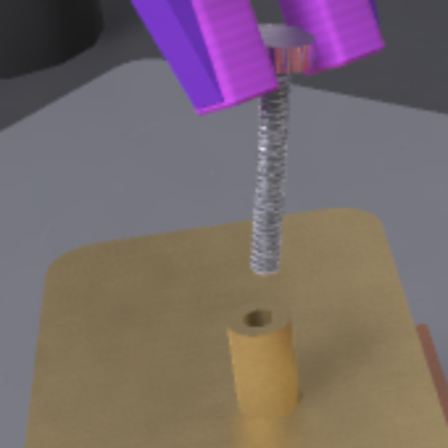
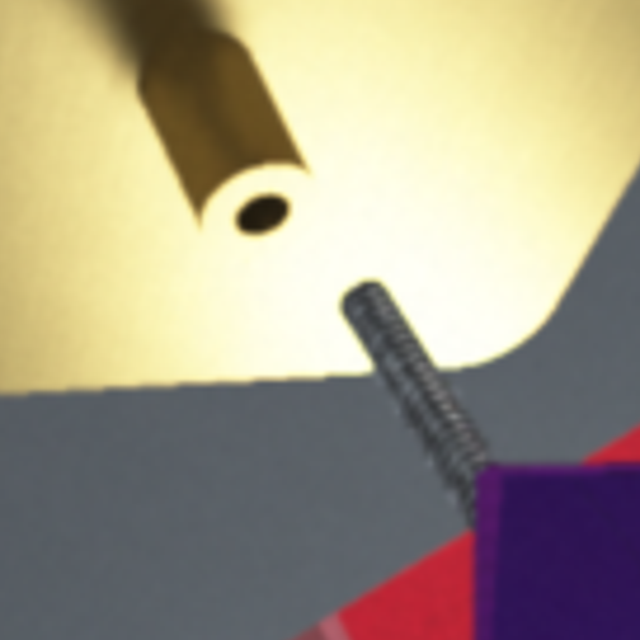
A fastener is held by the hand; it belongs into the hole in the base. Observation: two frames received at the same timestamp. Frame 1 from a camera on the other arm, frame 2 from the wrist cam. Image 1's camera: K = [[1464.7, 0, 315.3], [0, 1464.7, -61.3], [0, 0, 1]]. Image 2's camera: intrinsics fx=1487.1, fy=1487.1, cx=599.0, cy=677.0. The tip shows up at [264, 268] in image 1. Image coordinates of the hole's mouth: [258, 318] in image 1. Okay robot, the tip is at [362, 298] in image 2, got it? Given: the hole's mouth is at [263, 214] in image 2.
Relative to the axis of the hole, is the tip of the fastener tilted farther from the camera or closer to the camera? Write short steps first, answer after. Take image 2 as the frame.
If it were straight, the fastener would be seen about 55° from end-on
It's seen about 45° from end-on
Its tail end leans 55 - 45 = 10° closer to the camera, so its tip points farther from the camera
Final answer: Farther
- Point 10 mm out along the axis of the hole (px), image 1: [250, 253]
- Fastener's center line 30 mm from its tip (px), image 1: [277, 53]
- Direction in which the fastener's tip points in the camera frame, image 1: [-0.06, 0.97, 0.25]
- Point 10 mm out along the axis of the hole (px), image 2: [316, 325]
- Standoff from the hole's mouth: 9.3 mm
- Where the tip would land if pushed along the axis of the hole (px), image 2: [311, 197]
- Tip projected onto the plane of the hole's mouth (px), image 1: [272, 329]
